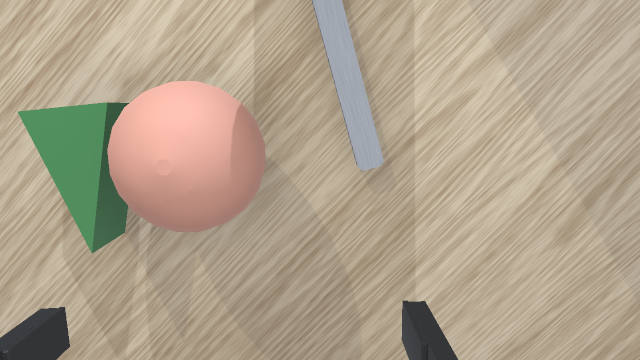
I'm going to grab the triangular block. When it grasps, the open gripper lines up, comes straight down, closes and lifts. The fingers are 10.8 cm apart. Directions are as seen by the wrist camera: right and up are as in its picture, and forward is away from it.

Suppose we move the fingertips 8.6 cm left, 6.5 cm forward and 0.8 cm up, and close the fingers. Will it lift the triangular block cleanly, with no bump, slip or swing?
No.

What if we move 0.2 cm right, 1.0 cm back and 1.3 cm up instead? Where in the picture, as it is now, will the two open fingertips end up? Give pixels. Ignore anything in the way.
[55, 294] and [415, 287]

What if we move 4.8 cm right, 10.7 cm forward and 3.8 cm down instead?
[262, 325] and [447, 322]
